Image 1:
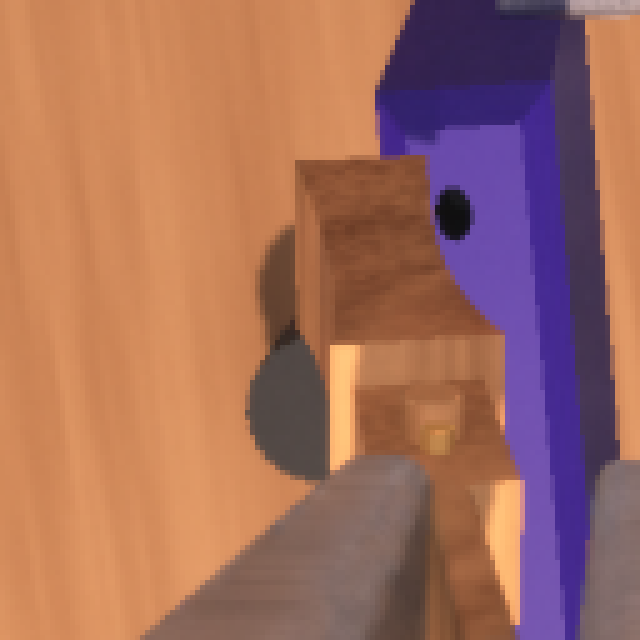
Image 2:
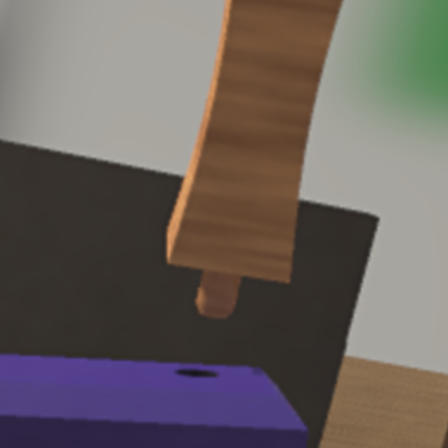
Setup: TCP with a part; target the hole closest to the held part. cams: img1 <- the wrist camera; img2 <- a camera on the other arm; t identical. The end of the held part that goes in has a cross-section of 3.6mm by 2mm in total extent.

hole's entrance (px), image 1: (453, 213)
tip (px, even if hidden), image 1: (355, 213)
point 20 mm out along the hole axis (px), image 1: (421, 338)
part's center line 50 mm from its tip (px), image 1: (440, 531)
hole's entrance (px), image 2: (196, 373)
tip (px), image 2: (213, 314)
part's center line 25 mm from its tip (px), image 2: (269, 52)
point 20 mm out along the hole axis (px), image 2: (216, 149)
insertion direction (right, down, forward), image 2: [-0.06, 0.98, 0.20]
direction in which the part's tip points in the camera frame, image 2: [-0.13, 0.90, 0.42]
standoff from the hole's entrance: 4.1 mm
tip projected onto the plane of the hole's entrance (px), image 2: (209, 355)
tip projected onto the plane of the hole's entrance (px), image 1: (363, 191)
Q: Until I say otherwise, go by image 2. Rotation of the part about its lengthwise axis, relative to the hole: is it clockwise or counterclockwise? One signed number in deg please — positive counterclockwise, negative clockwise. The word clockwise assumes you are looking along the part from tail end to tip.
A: -5
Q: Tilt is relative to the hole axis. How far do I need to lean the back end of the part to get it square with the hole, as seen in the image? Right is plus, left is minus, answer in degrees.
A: -6°
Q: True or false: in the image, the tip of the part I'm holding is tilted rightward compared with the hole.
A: False
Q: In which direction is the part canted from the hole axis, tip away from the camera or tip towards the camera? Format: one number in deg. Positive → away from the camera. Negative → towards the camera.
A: 12
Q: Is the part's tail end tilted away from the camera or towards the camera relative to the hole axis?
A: towards
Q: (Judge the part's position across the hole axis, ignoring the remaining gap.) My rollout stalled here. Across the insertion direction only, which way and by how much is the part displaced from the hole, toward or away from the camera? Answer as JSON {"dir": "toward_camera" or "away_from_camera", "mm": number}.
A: {"dir": "away_from_camera", "mm": 6.4}
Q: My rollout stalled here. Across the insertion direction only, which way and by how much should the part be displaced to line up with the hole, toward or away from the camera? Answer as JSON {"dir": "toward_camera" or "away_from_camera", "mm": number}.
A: {"dir": "toward_camera", "mm": 6.4}
